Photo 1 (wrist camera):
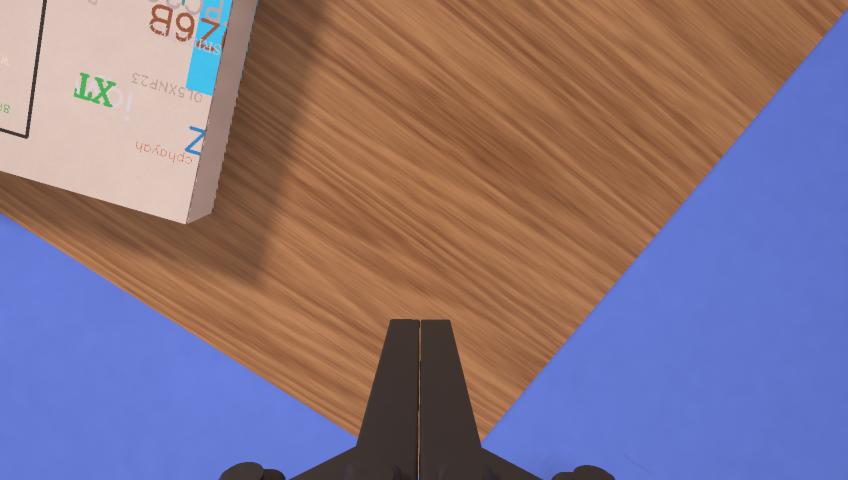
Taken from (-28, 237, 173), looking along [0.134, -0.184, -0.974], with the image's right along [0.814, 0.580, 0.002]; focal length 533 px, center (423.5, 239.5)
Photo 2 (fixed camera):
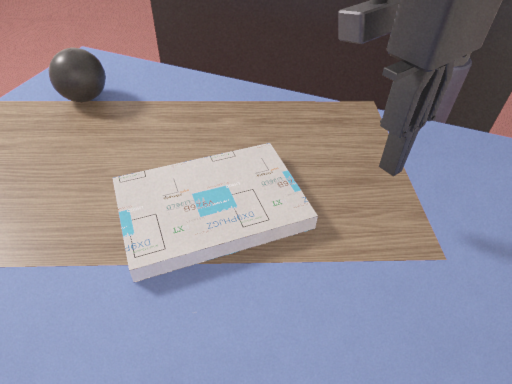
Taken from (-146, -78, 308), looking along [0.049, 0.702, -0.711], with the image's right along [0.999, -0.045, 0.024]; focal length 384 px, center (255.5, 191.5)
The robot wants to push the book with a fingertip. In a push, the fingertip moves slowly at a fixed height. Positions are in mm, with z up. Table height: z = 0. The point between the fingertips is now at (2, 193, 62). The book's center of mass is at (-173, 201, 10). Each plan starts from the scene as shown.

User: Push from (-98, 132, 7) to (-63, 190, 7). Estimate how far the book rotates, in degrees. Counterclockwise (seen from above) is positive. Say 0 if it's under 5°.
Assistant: 11

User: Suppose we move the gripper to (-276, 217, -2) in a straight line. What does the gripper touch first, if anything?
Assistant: The book

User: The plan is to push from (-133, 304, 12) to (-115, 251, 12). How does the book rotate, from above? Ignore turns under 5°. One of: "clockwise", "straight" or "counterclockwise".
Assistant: clockwise
